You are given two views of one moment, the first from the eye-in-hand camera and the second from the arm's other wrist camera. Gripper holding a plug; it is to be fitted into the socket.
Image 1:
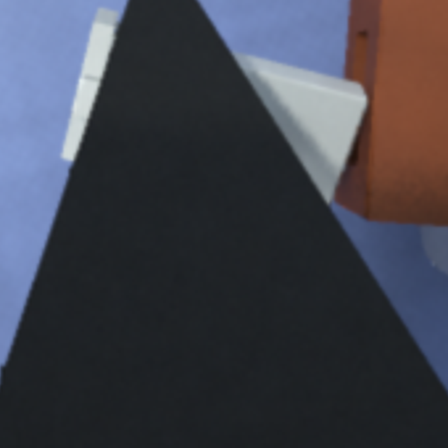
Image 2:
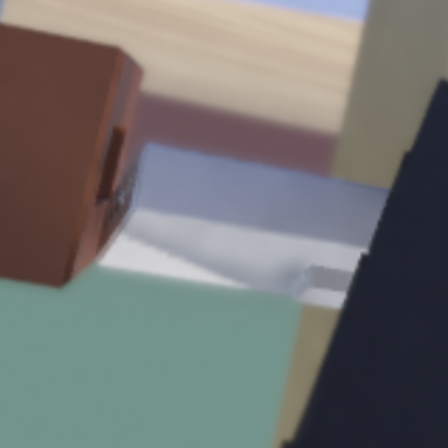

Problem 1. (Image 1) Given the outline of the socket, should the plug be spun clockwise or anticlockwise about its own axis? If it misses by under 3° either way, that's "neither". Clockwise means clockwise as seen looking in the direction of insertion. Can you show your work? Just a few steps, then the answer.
Across its tip, its midline runs from (324, 206) to (366, 91)
Matched to the socket, that would run from (328, 213) to (361, 87)
So it's rolled about 21° clockwise
So: Anticlockwise

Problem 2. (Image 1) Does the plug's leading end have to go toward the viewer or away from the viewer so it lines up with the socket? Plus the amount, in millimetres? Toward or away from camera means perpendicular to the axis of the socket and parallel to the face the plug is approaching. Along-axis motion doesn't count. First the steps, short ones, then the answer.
Image 1: tip at (345, 150), socket at (356, 98)
Image 2: tip at (117, 205), socket at (112, 164)
Let g be the gap along the axis, d the offset away from image 1's camera, and s the offset downward in image 1
s ≈ 5.3 mm
In image 1 it looks 0.7 mm out along the axis: 0.97 g + 0.23 d - 0.01 s = 0.7
In image 2 it looks 2.5 mm across the axis (down is positive): -1.0 d + 0.05 s = 2.5
Solving: g = 1.3 mm, d = -2.2 mm
So: 2.2 mm away

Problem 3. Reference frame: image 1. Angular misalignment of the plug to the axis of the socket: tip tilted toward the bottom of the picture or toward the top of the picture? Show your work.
Tip at (345, 150)
20 mm back along its center line: (150, 100)
If it were straight, that would be at (144, 135)
The difference has a component of 35.3 px toward the top of the picture
At about 10.11 px/mm, that's 35.3 / 10.11 = 3.5 mm
Its rear end leans asin(3.5 / 20) = 10° that way, so its tip points toward the bottom of the picture
So: Down

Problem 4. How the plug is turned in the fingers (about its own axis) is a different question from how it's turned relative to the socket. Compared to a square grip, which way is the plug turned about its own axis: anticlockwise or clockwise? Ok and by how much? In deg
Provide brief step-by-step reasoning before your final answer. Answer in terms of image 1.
Across its tip, its midline runs from (324, 206) to (366, 91)
Square in the fingers, that would run from (324, 186) to (368, 110)
So it's rolled about 29° anticlockwise
So: 29° anticlockwise

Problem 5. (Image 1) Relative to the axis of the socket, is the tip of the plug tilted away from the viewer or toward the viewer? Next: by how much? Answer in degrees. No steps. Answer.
0°

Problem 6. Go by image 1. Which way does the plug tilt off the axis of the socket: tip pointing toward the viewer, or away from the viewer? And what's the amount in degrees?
0°

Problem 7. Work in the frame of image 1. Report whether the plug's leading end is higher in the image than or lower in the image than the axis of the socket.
Lower

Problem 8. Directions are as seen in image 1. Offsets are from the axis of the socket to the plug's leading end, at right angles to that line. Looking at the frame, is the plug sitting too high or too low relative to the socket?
Too low

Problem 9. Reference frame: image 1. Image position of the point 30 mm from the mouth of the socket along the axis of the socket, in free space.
(61, 76)

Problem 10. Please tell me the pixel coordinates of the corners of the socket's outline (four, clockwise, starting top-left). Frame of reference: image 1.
(356, 32), (368, 29), (357, 167), (345, 163)

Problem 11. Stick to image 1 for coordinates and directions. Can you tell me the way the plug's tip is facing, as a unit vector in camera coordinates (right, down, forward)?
[0.97, 0.25, 0.04]

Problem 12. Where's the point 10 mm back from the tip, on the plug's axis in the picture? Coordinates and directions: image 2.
(270, 232)

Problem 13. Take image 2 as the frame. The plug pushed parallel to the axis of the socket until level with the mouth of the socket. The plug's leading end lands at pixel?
(97, 201)

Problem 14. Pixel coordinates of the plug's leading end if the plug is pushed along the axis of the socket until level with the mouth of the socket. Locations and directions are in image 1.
(357, 151)

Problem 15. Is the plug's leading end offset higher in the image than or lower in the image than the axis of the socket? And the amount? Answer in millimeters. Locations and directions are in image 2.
2.5 mm lower

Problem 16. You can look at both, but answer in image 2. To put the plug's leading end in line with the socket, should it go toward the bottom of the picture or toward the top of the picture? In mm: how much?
2.5 mm up
